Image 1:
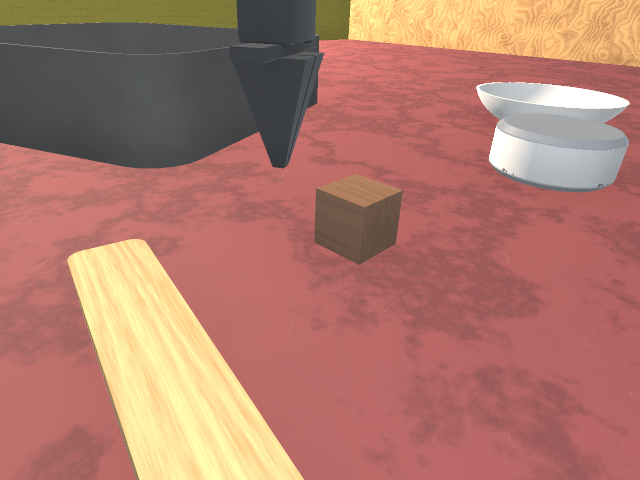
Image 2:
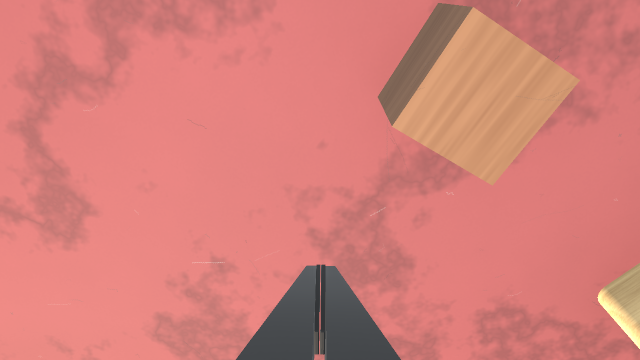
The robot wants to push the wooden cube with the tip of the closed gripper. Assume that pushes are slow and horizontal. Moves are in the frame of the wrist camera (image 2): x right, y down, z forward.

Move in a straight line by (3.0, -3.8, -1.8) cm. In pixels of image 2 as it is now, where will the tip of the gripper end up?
(443, 132)

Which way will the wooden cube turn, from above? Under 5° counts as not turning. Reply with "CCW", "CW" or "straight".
straight
